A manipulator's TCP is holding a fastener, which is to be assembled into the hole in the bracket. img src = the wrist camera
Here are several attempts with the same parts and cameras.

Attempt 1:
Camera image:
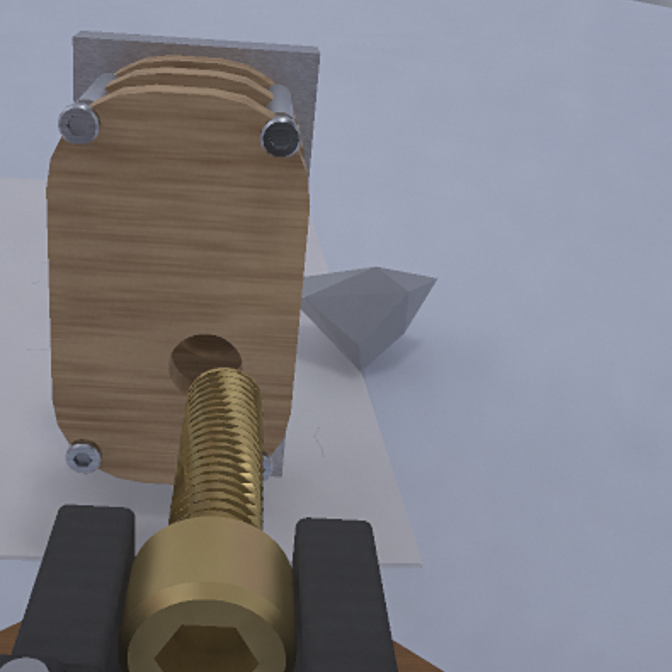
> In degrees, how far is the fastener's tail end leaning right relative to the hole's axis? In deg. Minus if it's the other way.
0
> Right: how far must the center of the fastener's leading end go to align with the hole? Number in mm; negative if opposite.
-4
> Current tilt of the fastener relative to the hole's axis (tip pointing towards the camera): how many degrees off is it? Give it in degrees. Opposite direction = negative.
0

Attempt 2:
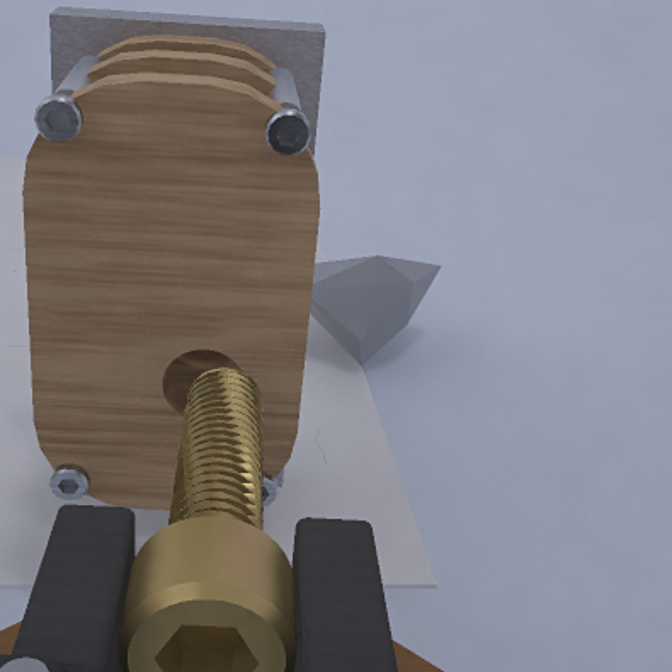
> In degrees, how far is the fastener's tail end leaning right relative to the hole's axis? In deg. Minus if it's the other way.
-1
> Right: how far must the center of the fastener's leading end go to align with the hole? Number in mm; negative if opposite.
-3
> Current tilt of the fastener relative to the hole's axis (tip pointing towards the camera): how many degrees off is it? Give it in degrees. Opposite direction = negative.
-2

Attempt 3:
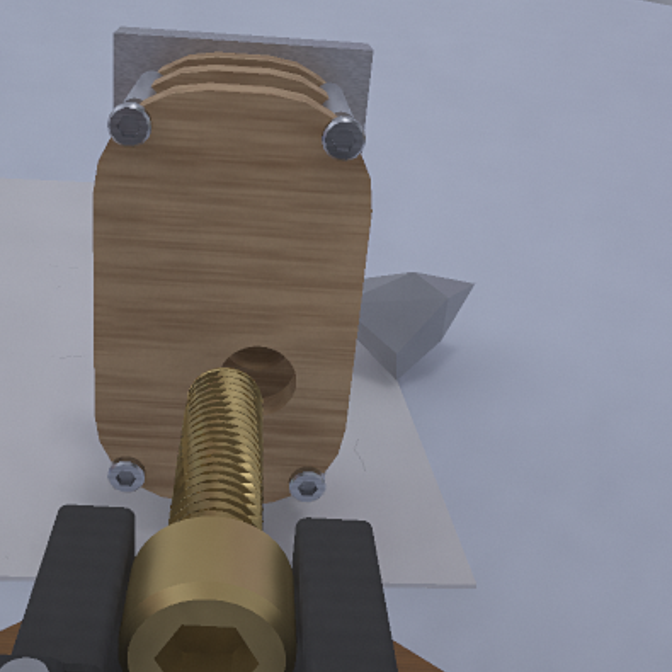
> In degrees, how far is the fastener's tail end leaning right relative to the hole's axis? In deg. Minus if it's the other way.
0
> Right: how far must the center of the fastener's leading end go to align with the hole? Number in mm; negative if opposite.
5
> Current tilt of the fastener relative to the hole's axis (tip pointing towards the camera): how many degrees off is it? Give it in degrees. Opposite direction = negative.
0
